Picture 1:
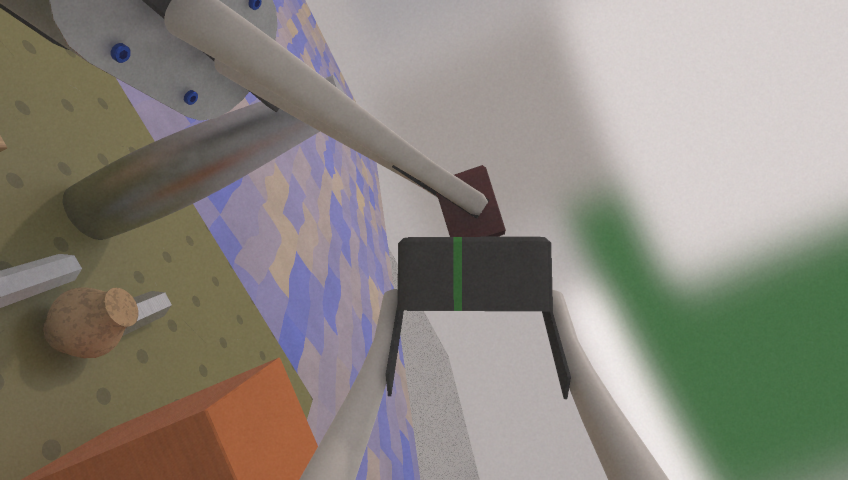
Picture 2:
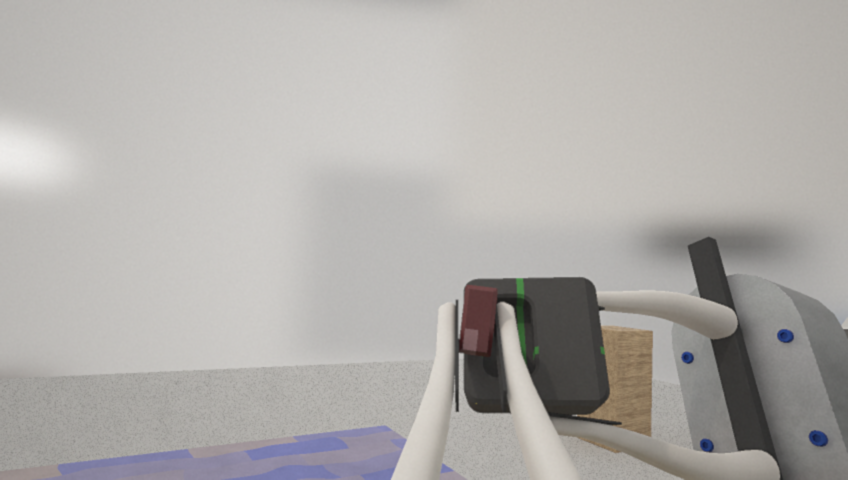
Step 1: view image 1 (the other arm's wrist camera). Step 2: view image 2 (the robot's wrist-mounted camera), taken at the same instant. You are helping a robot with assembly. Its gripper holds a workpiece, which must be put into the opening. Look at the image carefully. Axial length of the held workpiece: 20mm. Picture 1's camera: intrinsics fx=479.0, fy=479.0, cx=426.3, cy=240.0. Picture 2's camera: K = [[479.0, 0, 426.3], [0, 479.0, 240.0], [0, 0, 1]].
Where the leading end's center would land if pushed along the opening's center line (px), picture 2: (475, 325)
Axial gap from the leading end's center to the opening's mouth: 2 mm
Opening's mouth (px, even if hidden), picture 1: (472, 247)
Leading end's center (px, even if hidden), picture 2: (475, 322)
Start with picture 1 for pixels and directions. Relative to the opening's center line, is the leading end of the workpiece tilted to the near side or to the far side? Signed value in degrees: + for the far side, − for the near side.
5
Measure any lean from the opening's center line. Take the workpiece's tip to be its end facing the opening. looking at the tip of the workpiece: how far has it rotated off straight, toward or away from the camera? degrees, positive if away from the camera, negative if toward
+5°
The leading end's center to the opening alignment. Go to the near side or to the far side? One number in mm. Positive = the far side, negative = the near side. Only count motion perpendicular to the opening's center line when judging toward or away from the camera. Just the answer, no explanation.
-9
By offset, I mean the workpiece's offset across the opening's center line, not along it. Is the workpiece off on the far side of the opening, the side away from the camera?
Yes
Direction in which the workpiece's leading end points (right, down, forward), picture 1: [0.29, 0.96, -0.06]
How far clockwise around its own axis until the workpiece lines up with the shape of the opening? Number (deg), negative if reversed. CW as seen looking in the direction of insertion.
-7
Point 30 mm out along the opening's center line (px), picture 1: (471, 137)
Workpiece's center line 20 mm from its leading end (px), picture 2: (478, 320)
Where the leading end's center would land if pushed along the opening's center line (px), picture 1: (480, 250)
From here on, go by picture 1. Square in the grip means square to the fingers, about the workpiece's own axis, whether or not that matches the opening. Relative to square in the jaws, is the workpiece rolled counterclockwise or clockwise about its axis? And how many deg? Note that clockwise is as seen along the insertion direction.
Clockwise, 7°
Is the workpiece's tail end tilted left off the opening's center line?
Yes
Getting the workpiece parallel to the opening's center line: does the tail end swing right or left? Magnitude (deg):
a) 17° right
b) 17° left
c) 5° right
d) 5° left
a
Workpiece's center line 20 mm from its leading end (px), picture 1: (459, 174)
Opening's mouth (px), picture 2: (507, 335)
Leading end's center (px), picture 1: (480, 241)
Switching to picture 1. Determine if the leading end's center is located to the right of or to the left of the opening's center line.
Right
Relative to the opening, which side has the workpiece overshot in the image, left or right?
Right
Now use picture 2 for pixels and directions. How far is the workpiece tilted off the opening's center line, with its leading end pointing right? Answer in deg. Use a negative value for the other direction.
-4
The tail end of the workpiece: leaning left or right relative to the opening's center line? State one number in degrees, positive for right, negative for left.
4
